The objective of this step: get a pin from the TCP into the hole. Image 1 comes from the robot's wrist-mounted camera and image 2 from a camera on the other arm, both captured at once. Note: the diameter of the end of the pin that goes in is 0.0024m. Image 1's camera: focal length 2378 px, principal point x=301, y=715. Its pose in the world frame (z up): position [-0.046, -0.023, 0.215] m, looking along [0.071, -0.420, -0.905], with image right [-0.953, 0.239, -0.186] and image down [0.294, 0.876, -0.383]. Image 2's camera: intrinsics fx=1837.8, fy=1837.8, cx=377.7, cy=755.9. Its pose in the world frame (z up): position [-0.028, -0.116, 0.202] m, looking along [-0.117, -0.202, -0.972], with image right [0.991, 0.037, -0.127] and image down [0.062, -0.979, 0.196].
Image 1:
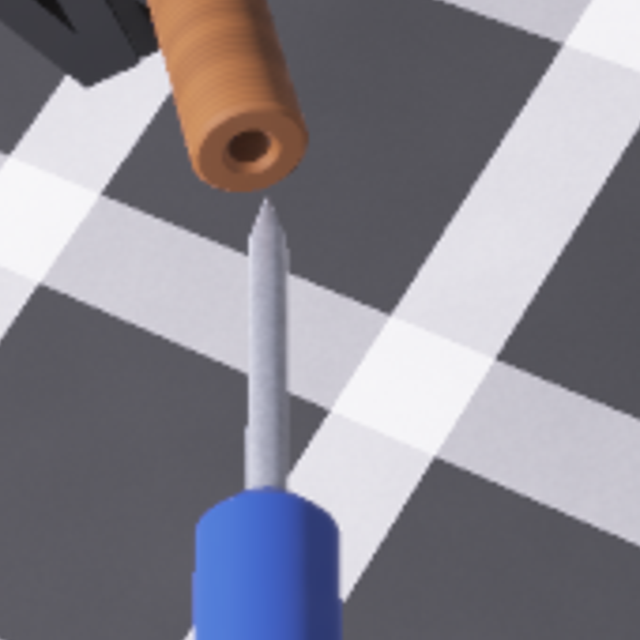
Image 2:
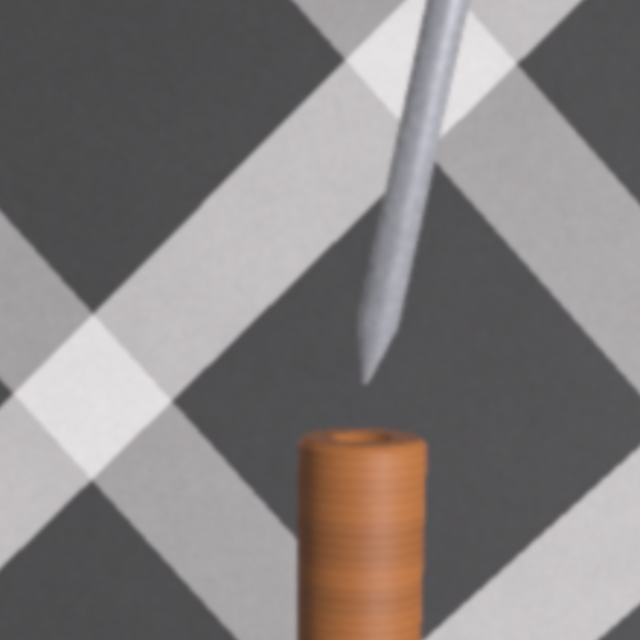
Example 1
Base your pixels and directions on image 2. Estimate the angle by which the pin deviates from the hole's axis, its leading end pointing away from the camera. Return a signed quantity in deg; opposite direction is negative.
4
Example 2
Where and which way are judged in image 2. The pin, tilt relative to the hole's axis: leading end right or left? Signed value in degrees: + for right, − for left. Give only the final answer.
-11
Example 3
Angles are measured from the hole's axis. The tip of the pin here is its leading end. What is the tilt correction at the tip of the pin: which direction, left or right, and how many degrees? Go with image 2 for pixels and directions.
Right, 11°
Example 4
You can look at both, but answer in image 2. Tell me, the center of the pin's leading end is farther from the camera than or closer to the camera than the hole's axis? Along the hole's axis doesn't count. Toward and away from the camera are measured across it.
farther
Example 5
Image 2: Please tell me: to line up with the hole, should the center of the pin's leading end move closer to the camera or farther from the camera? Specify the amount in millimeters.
closer, 1.4 mm
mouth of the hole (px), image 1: x=251, y=152
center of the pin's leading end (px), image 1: x=267, y=199
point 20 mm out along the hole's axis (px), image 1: x=319, y=385
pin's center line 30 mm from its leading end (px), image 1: x=267, y=581
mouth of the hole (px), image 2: x=362, y=437
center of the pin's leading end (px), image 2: x=364, y=383
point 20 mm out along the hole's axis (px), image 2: x=368, y=82
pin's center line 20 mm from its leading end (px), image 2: x=440, y=35
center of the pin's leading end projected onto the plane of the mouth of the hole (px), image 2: x=363, y=433
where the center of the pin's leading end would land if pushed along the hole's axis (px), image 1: x=258, y=166
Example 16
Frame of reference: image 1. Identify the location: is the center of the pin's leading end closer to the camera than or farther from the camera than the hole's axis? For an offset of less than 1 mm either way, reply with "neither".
farther
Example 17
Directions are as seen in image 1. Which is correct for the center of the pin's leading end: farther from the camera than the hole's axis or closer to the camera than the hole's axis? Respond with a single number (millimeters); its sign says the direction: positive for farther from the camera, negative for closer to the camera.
1.4
